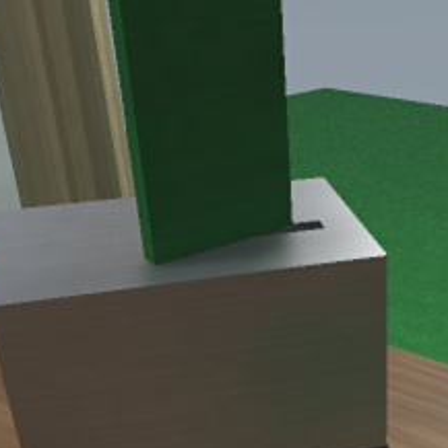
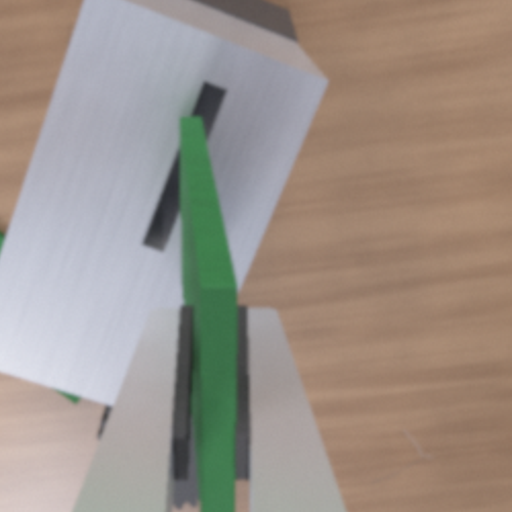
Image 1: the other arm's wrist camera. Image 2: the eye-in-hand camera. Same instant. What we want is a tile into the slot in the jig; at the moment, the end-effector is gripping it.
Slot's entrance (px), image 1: (244, 233)
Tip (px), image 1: (221, 242)
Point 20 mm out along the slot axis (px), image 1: (237, 144)
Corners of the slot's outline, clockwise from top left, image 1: (161, 238), (319, 220), (325, 228), (165, 247)
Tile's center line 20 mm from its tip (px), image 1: (213, 151)
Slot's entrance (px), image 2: (183, 169)
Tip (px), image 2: (191, 203)
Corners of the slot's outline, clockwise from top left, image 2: (203, 80), (227, 89), (163, 252), (141, 244)
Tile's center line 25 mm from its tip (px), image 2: (196, 242)
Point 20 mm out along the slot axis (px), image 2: (186, 198)
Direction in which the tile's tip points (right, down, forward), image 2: [-0.07, -0.39, 0.92]
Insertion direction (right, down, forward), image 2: [-0.07, -0.40, 0.91]
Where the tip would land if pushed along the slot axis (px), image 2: (190, 202)
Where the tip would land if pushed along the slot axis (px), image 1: (221, 243)
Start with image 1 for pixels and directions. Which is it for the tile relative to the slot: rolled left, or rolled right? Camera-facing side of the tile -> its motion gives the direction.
Right
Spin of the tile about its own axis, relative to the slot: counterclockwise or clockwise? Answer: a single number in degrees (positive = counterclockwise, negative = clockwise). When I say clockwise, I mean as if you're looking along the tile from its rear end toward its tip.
21
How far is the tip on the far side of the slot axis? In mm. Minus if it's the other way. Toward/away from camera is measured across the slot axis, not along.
-4.9
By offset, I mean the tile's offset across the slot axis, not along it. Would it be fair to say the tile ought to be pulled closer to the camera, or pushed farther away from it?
pushed
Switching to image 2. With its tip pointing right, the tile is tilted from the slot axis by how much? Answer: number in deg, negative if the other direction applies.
0
